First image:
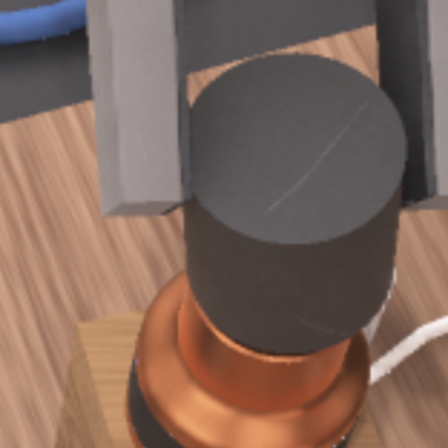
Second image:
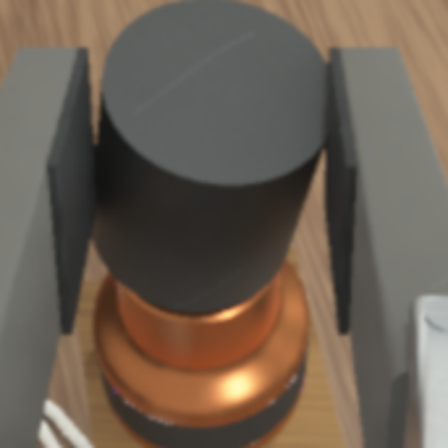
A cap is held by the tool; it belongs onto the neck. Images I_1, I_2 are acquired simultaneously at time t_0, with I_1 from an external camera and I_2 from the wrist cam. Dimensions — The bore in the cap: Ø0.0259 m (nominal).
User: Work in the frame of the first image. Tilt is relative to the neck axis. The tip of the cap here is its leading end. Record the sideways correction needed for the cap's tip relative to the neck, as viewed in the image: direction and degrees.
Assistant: Left, 8°

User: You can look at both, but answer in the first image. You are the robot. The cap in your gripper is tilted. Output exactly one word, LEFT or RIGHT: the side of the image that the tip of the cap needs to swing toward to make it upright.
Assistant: LEFT

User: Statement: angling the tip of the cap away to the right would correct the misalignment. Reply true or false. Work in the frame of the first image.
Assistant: false

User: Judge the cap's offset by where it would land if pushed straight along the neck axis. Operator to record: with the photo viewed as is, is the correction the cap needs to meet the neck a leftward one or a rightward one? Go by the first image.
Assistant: Leftward

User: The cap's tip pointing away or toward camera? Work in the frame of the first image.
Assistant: away
